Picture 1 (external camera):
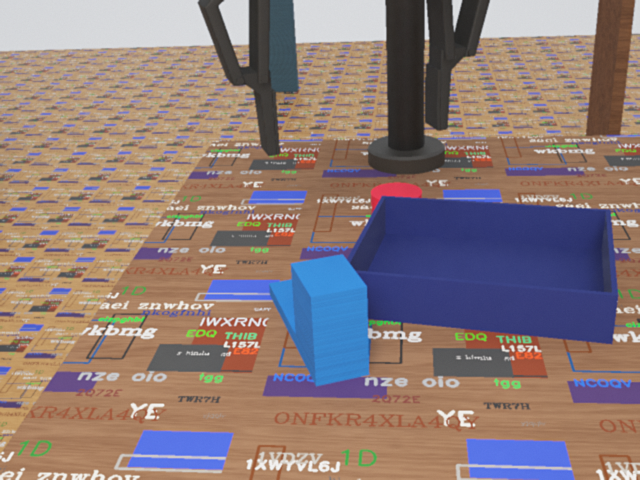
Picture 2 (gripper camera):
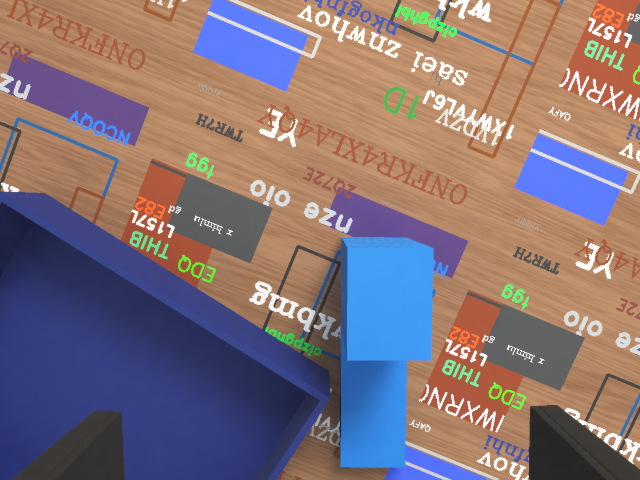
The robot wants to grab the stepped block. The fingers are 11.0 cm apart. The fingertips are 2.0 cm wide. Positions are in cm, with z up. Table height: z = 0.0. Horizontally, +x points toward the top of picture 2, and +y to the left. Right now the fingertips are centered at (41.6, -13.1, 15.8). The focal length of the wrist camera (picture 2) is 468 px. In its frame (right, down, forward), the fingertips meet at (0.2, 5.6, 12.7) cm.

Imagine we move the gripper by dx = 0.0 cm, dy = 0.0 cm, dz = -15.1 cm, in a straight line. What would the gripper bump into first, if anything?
The tray
